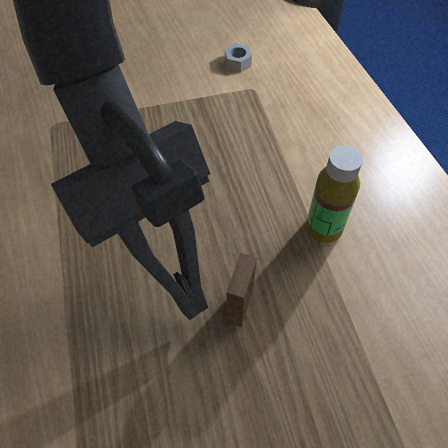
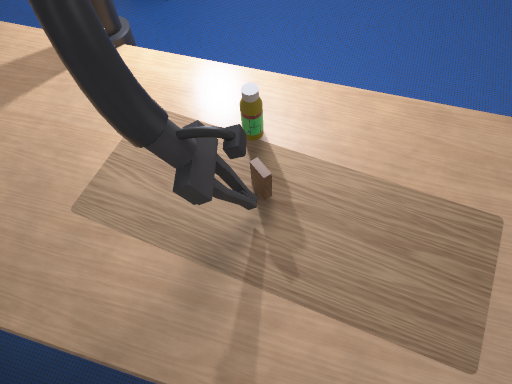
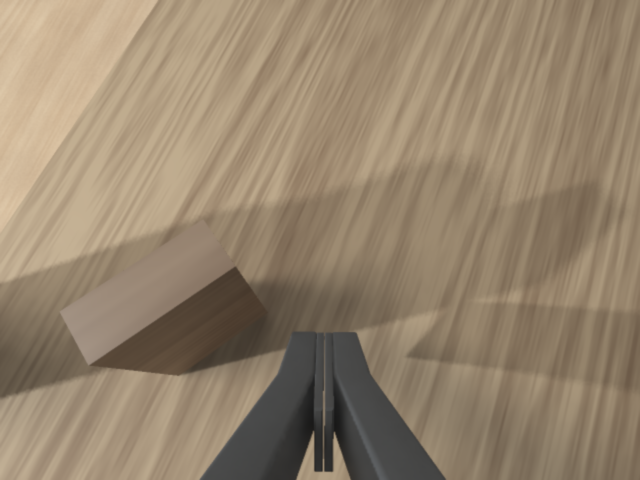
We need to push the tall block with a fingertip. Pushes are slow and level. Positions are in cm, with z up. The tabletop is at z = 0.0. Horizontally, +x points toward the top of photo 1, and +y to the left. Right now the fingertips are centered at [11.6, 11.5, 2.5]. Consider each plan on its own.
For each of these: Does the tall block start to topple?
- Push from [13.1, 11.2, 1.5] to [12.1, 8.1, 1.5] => No.
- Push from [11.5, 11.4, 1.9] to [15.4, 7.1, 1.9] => No.
